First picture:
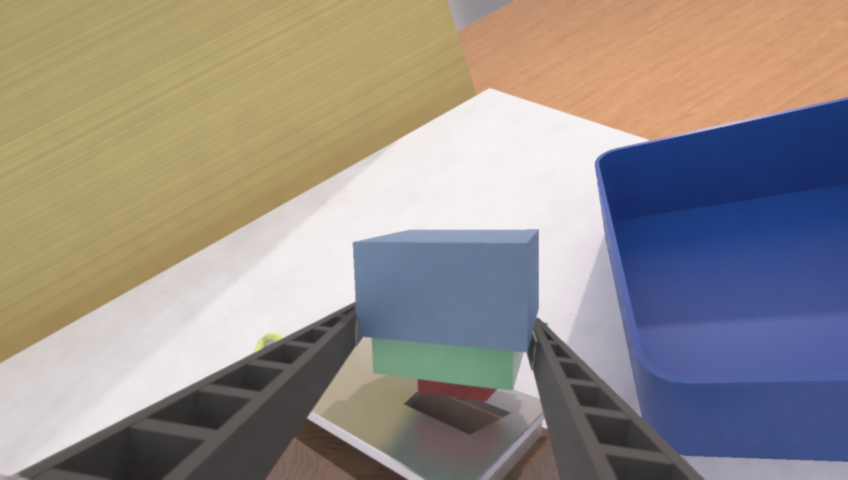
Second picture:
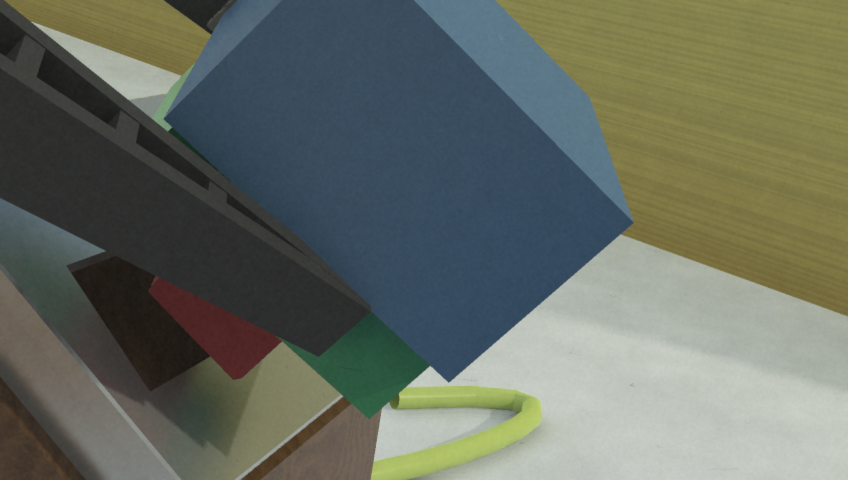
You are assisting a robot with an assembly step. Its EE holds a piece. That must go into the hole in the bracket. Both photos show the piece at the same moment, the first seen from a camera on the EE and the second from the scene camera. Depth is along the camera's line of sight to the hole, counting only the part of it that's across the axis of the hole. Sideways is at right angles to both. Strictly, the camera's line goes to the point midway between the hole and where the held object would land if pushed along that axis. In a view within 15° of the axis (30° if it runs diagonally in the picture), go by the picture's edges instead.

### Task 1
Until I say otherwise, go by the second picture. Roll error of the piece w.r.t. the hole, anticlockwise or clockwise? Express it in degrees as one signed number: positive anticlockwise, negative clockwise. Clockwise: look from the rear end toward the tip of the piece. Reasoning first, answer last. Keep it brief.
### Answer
Across its tip, its midline runs from [163, 258] to [246, 332]
Matched to the hole, that would run from [168, 253] to [241, 337]
So it's rolled about 19° anticlockwise
So: 19
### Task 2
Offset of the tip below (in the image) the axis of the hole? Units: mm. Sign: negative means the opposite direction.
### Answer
3.4
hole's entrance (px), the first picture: [451, 406]
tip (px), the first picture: [458, 386]
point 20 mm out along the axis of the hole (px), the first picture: [453, 352]
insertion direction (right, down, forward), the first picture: [-0.03, 0.99, 0.13]
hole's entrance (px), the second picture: [161, 302]
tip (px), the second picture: [205, 295]
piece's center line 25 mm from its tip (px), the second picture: [330, 177]
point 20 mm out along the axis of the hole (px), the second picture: [256, 212]
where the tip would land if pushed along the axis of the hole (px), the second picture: [177, 321]
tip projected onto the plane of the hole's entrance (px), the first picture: [457, 402]
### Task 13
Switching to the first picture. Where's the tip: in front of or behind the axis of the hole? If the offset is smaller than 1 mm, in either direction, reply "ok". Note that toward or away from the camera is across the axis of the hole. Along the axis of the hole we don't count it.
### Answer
behind
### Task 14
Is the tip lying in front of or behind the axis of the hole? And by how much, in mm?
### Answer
2.9 mm behind
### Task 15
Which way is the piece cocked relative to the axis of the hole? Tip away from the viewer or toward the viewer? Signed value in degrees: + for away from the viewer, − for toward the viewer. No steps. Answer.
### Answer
-1
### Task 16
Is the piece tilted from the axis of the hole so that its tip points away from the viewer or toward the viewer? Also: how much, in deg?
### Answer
1° toward
